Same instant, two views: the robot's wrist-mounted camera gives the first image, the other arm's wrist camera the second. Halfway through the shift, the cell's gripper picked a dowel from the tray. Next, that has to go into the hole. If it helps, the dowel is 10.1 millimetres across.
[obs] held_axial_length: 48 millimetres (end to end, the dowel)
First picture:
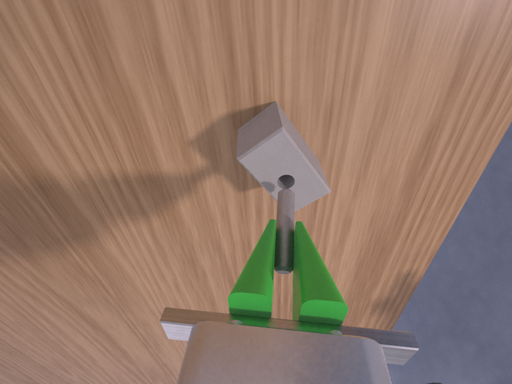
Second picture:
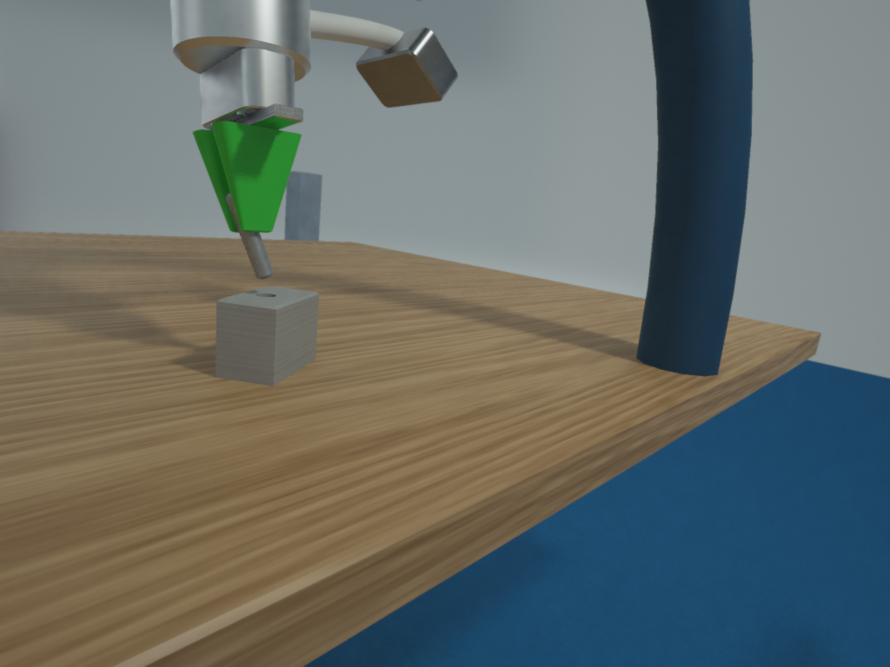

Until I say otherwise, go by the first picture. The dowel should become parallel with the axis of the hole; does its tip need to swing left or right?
Left
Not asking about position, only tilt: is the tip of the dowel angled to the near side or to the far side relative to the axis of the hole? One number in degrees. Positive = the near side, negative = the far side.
18
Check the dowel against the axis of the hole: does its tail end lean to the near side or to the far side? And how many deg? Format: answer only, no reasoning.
18° to the far side
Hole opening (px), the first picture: (285, 182)
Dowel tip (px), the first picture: (286, 191)
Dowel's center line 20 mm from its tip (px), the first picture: (285, 221)
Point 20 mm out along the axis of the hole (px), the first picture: (290, 202)
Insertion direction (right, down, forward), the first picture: [-0.03, -0.62, 0.79]
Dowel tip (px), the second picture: (266, 277)
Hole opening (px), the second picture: (266, 295)
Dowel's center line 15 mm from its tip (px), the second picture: (256, 251)
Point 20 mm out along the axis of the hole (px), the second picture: (267, 259)
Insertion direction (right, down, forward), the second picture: [-0.10, 0.97, 0.22]
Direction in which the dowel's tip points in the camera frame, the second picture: [0.24, 0.90, 0.36]
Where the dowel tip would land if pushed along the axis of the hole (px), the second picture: (265, 294)
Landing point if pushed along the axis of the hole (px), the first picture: (284, 181)
